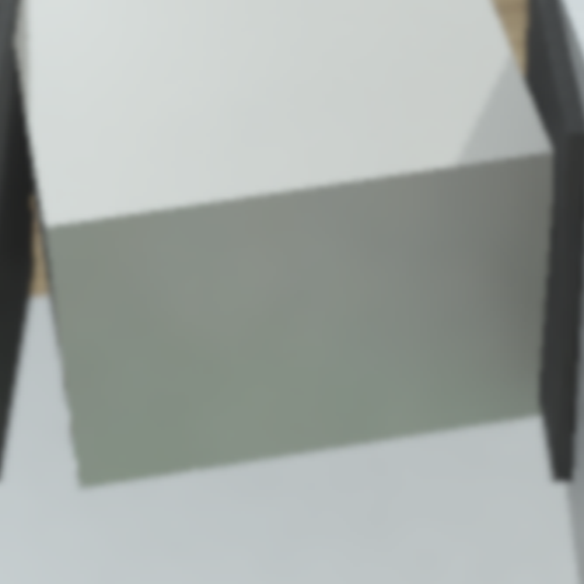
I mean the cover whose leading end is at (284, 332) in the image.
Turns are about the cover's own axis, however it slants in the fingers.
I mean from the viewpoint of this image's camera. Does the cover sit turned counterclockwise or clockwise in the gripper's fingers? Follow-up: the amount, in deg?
10° counterclockwise

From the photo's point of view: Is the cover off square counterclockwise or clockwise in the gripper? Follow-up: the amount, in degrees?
10° counterclockwise
